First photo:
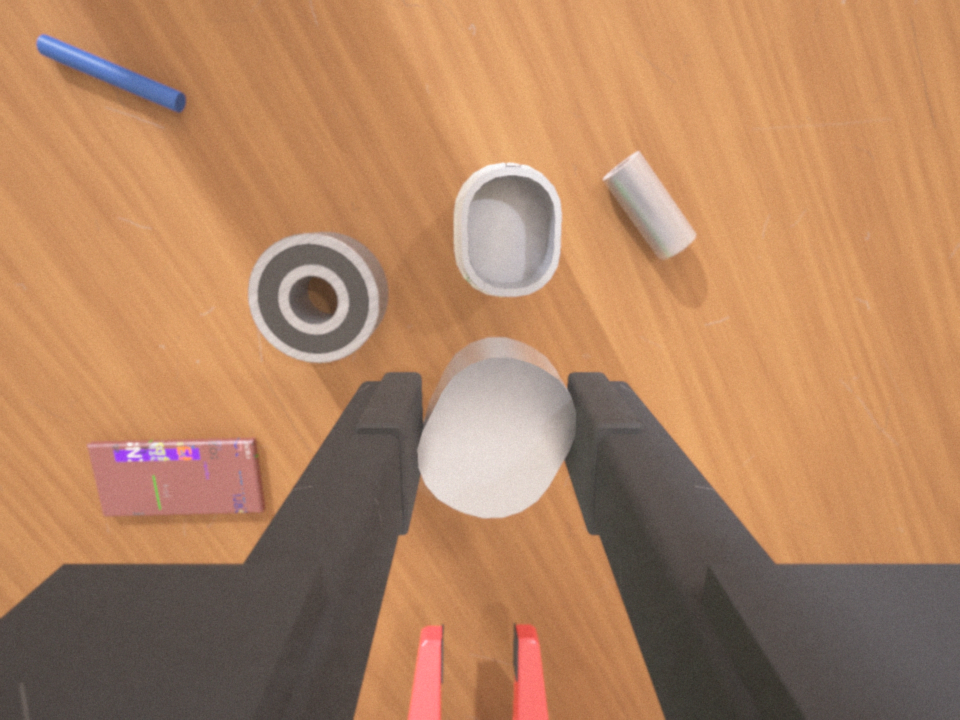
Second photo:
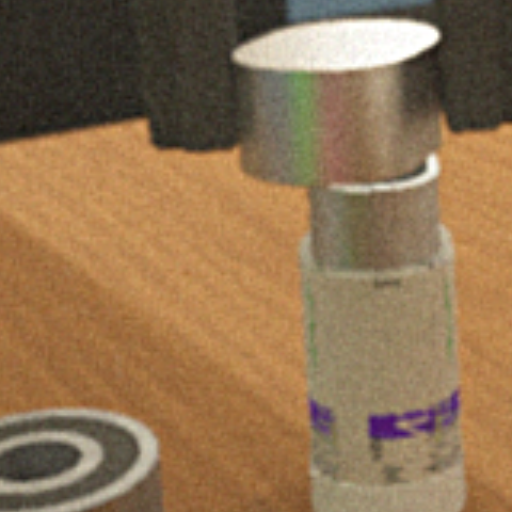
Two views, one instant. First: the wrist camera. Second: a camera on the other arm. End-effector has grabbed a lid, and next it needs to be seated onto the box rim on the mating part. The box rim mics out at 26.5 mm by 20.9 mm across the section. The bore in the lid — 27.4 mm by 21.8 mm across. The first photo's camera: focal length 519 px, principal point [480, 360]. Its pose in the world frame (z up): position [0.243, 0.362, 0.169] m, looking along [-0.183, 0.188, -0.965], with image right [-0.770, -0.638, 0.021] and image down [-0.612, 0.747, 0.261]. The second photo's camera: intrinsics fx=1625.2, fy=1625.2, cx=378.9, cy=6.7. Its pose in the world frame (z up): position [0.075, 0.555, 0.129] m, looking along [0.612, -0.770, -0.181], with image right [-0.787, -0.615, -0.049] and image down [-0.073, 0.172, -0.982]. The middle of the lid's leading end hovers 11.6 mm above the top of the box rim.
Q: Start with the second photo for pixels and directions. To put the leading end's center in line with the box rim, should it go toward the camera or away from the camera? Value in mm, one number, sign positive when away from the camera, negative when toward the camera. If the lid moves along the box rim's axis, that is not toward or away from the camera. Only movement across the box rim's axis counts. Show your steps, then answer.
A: Leading end at [343, 155], box rim at [371, 165]
Gap along the axis ≈ 11.6 mm
Pushed straight on, it lands at [347, 235]
Its miss has a component of 68.5 px toward the camera
Scale that way ≈ 1.96 px/mm
Offset = 68.5 / 1.96 = 34.9 mm
Answer: 34.9
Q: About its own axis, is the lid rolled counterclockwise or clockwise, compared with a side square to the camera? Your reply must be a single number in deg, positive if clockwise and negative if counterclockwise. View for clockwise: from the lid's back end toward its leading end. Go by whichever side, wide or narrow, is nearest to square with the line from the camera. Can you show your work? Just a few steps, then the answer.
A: Across its leading end, its midline runs from [263, 149] to [426, 162]
Square to the camera, that would run from [253, 161] to [432, 150]
So it's rolled about 26° clockwise
Answer: 26
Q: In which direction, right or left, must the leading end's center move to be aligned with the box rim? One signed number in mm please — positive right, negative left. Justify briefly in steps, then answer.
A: Leading end at [343, 155], box rim at [371, 165]
Gap along the axis ≈ 11.6 mm
Pushed straight on, it lands at [347, 235]
Its miss has a component of 27.7 px left
Scale that way ≈ 6.64 px/mm
Offset = 27.7 / 6.64 = 4.2 mm
Answer: 4.2
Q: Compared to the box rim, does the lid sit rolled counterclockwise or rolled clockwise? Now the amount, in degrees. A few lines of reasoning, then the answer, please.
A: Across its leading end, its midline runs from [263, 149] to [426, 162]
Matched to the box rim, that would run from [253, 160] to [432, 150]
So it's rolled about 26° clockwise
Answer: clockwise, 26°
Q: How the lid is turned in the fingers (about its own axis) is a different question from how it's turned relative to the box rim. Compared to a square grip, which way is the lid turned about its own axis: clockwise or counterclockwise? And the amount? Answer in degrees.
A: clockwise, 26°
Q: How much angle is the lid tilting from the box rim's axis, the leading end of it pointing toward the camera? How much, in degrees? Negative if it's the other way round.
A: 0
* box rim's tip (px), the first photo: [511, 233]
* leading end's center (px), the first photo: [492, 409]
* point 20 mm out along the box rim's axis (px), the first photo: [520, 236]
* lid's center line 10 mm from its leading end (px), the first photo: [495, 428]
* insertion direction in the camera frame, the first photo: [-0.02, -0.26, 0.97]
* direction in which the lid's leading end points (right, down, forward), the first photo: [-0.02, -0.26, 0.97]
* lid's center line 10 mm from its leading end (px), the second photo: [339, 85]
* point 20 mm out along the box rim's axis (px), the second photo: [365, 44]
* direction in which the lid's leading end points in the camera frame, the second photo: [0.05, 0.98, 0.18]
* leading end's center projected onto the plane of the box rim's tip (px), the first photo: [490, 391]
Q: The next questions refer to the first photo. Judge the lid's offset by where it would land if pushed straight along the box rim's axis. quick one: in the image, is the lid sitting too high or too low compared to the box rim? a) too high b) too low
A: b
